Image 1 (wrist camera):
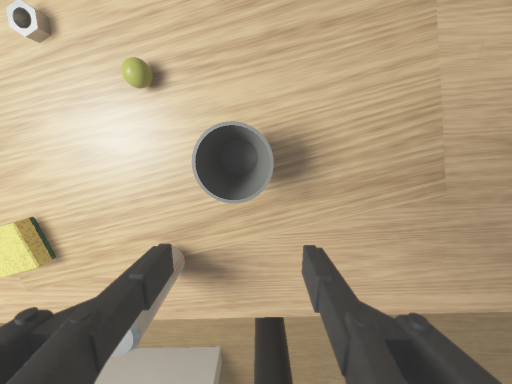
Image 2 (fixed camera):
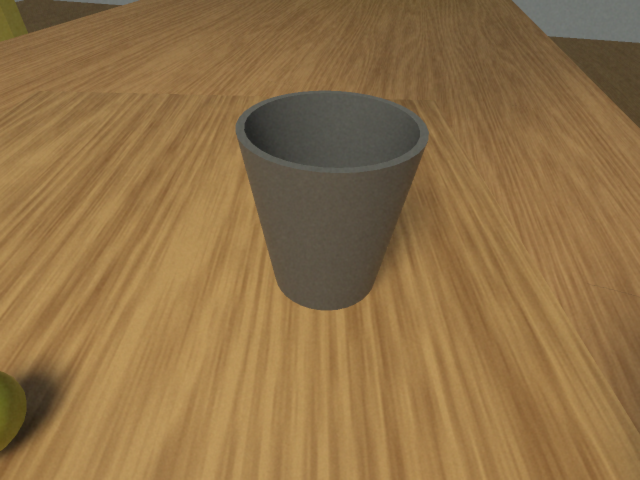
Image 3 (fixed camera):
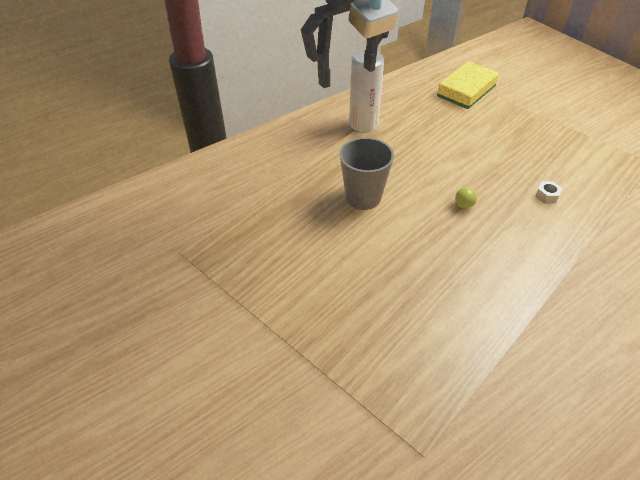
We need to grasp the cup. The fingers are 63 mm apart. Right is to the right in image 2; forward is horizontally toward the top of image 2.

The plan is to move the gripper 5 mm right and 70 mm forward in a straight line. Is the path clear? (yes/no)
yes
